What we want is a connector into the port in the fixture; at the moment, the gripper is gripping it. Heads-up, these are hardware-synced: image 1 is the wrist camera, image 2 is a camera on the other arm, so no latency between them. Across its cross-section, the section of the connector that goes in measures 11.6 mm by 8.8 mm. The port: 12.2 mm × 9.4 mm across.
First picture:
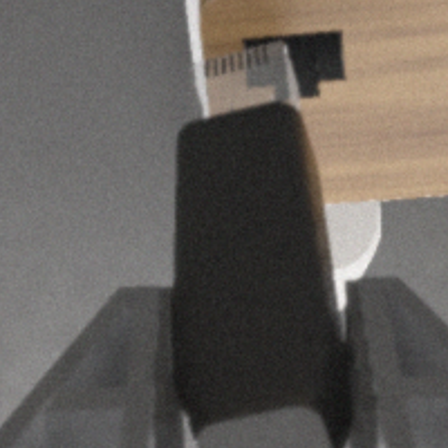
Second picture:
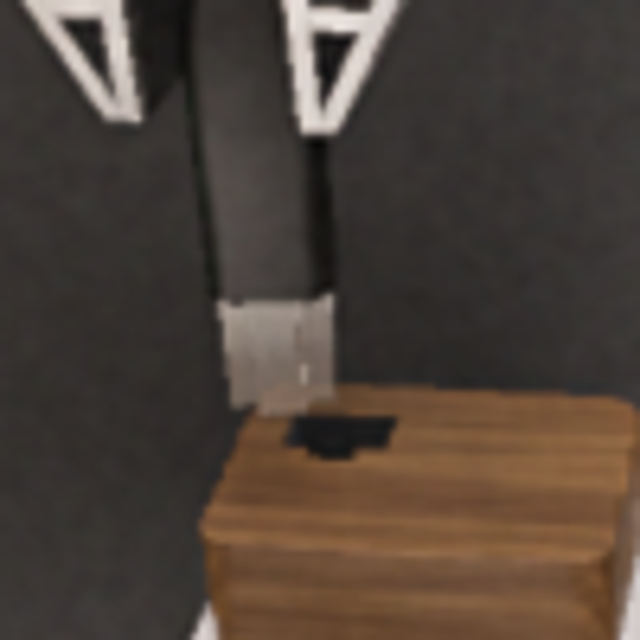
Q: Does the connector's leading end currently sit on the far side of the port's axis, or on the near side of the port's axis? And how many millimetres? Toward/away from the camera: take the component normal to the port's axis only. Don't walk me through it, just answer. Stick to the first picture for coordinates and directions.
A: near side, 1.4 mm
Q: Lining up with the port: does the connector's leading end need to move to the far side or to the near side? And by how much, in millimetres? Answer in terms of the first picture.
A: far side, 1.4 mm
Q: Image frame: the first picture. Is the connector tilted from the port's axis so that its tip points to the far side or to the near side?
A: near side
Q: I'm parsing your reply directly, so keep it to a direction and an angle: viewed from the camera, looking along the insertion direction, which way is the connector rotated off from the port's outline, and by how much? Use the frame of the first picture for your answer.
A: counterclockwise 10°
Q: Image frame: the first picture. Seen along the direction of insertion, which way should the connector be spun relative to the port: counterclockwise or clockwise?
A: It should be spun clockwise.
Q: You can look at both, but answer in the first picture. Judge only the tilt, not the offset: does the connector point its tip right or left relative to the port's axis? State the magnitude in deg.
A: left, 1 degree
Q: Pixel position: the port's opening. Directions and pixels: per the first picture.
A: (294, 59)
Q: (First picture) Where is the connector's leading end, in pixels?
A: (243, 74)
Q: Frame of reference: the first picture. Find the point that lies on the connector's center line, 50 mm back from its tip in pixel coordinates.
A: (266, 431)
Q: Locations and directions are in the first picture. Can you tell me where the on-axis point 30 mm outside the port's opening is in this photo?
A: (313, 222)
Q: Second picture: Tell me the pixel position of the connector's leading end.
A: (285, 388)
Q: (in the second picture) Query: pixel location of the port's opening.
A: (340, 431)
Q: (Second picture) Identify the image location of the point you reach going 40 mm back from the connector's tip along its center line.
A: (253, 73)
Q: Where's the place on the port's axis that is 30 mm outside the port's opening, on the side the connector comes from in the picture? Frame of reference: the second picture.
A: (318, 199)
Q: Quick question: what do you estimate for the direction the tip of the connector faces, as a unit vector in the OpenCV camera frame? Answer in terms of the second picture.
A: [0.00, 0.84, 0.54]
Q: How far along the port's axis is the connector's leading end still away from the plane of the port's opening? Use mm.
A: 4.5 mm
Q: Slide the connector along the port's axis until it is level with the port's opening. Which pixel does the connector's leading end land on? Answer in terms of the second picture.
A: (289, 421)
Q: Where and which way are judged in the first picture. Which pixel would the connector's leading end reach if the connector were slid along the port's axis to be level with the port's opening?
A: (242, 53)
